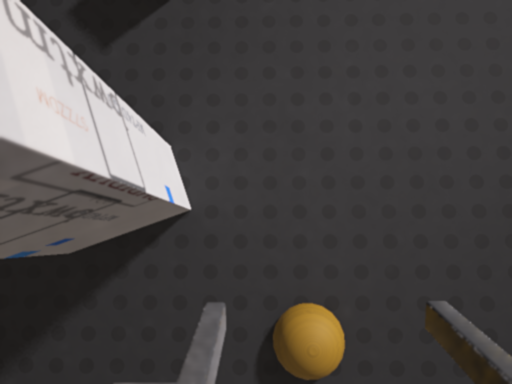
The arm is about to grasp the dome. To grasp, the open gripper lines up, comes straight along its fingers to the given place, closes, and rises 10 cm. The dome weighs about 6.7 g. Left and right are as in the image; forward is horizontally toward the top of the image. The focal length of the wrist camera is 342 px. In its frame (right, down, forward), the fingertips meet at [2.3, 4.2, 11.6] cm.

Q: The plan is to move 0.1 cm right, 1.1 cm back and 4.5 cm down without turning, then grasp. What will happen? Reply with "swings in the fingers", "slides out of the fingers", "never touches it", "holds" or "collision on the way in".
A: slides out of the fingers

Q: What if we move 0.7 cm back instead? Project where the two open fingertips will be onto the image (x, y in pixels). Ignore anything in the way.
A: [225, 338] and [425, 337]

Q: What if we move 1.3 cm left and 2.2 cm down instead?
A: [198, 303] and [365, 302]

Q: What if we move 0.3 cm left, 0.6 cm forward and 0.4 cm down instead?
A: [218, 295] and [409, 293]

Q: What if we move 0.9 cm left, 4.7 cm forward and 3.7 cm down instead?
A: [216, 194] and [361, 192]

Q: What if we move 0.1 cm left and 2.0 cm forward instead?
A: [222, 257] and [417, 255]

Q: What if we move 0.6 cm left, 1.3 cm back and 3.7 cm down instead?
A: [221, 328] and [373, 327]
